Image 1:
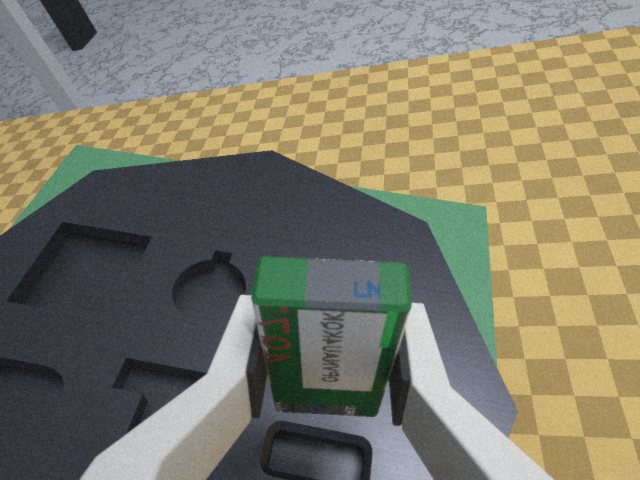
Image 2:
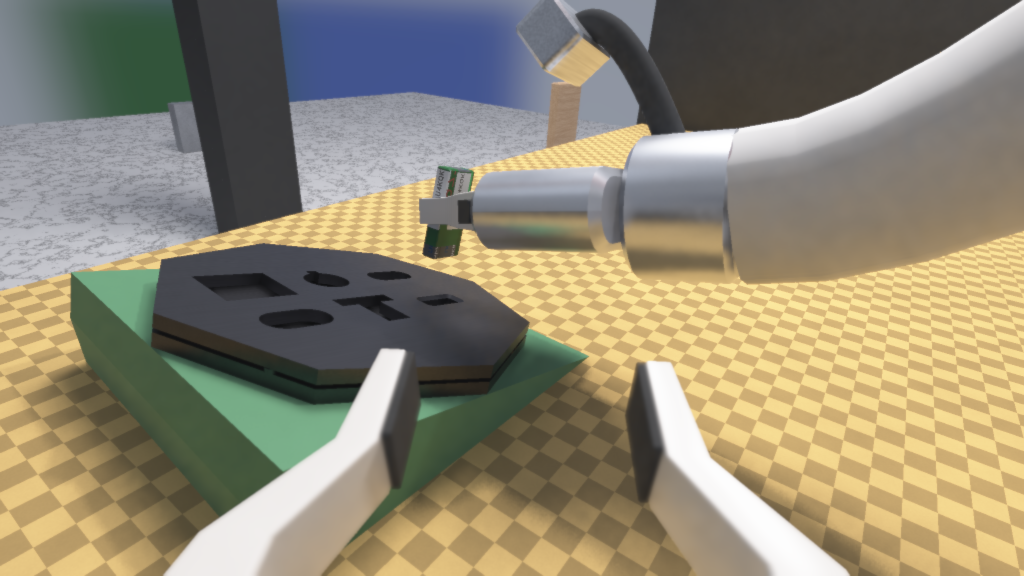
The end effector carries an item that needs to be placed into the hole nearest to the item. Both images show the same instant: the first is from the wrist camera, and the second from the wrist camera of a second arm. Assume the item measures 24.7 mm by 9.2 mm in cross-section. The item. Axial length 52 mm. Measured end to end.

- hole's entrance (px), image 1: (316, 455)
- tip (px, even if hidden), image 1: (327, 396)
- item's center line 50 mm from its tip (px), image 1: (331, 285)
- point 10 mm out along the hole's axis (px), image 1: (318, 445)
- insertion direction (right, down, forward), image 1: [-0.04, 0.63, 0.78]
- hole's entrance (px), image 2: (440, 299)
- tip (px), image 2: (440, 255)
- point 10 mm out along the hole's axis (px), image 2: (443, 283)
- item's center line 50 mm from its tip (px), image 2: (456, 171)
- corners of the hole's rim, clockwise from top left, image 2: (418, 298), (449, 294), (462, 300), (431, 305)
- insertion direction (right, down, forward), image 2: [-0.22, 0.94, 0.25]
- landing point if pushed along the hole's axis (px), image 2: (432, 295)
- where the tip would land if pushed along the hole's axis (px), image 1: (322, 428)
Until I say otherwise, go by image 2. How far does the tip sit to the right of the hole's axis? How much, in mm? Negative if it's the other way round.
-5.2
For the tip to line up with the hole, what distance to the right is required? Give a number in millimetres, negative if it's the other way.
5.2
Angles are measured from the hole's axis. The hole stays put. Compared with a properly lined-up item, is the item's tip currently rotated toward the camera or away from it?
The tip is rotated 2° away from the camera.
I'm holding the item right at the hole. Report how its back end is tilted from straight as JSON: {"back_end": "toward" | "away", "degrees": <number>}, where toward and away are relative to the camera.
{"back_end": "toward", "degrees": 2}
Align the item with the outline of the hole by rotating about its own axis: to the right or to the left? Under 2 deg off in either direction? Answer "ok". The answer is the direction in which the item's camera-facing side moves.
left
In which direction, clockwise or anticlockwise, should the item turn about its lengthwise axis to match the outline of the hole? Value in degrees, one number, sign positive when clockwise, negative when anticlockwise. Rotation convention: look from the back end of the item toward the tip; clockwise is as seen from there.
7
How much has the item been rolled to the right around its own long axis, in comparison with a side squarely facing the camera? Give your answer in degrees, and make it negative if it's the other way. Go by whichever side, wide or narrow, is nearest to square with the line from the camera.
-35
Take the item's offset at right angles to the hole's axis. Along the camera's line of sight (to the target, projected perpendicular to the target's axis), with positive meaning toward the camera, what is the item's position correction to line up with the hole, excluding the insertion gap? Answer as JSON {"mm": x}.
{"mm": 5.2}
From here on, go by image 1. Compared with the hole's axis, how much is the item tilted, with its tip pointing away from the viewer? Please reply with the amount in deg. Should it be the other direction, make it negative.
1
